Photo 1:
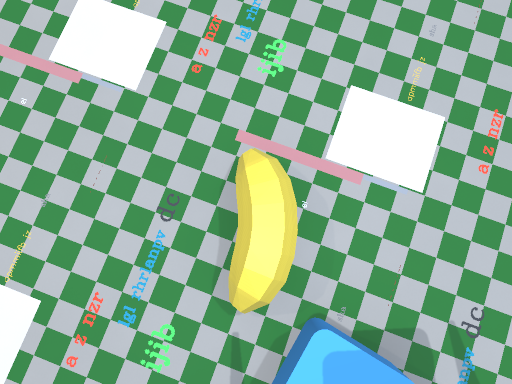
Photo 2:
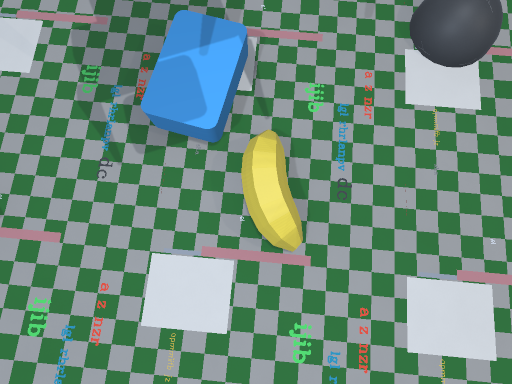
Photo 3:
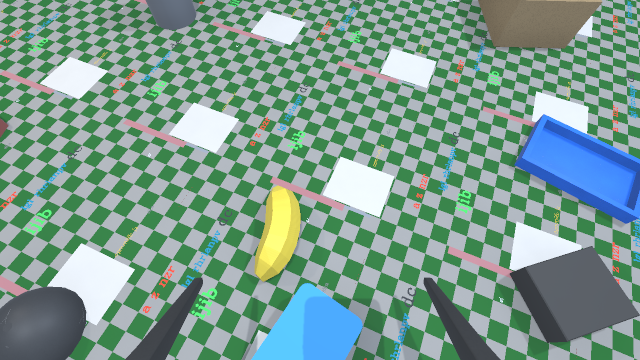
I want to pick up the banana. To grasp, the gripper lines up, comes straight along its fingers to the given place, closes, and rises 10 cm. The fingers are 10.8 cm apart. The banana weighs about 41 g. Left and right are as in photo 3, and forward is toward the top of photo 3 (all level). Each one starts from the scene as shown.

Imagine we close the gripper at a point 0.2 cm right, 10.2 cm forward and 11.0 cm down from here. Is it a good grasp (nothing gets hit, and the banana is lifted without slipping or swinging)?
No

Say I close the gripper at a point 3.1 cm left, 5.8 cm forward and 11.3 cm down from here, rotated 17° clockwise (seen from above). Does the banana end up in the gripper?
Yes.

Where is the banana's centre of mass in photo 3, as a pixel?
(279, 228)

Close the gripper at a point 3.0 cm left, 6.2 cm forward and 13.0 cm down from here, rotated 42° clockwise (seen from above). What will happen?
A finger hits the bar of soap on the way in.

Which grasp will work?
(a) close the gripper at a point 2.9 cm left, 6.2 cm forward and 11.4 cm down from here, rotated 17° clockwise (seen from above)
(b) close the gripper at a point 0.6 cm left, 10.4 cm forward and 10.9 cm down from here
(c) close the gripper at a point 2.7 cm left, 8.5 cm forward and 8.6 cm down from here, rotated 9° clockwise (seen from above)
(a)

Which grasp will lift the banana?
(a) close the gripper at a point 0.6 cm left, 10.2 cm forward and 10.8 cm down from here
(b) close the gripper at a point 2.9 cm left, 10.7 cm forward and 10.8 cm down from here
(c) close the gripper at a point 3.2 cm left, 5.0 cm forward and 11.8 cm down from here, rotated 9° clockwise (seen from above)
(c)

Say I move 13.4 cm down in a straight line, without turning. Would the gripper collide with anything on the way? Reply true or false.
true
